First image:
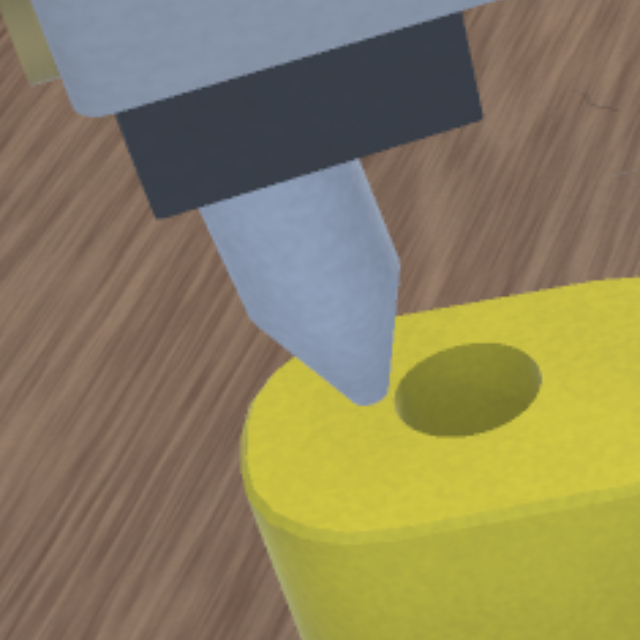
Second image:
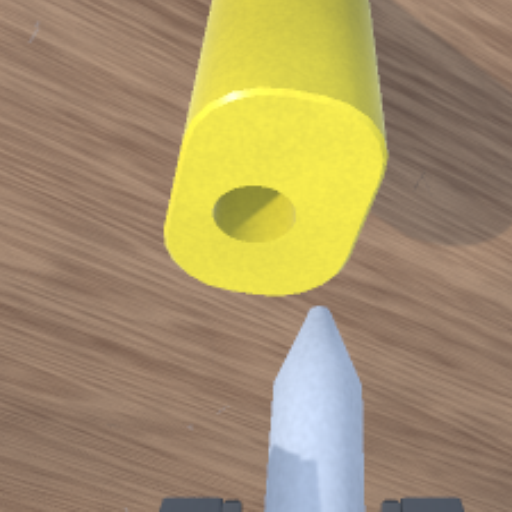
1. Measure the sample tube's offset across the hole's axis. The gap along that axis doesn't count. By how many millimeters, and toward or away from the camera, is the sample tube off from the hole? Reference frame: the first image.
10 mm toward the camera.

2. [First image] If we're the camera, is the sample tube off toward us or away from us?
toward us

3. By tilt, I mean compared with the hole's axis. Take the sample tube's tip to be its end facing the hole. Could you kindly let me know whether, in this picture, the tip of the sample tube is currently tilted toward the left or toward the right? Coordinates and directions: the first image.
The tip is tilted toward the right.

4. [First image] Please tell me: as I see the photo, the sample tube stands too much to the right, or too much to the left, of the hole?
Too much to the left

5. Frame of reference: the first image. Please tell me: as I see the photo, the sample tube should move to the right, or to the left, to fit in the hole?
To the right

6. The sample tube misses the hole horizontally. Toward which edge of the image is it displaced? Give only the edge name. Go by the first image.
left
